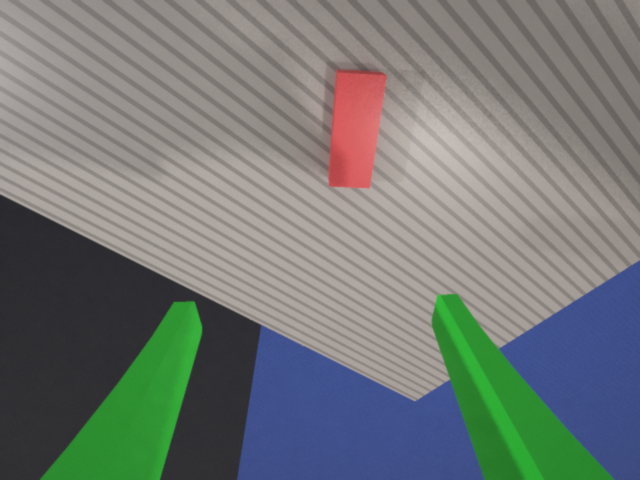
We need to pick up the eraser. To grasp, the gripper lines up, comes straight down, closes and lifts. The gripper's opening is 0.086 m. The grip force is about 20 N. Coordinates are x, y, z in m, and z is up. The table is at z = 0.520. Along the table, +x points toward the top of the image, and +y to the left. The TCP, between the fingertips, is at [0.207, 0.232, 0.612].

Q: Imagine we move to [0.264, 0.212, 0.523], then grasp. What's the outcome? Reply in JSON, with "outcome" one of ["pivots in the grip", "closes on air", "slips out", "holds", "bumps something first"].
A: {"outcome": "holds"}

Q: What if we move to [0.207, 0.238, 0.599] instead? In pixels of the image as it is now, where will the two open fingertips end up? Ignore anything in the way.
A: [190, 291] and [408, 285]

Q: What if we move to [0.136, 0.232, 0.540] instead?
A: [249, 312] and [380, 308]

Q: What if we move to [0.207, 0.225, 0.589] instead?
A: [228, 275] and [432, 269]

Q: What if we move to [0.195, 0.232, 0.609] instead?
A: [206, 332] and [426, 326]
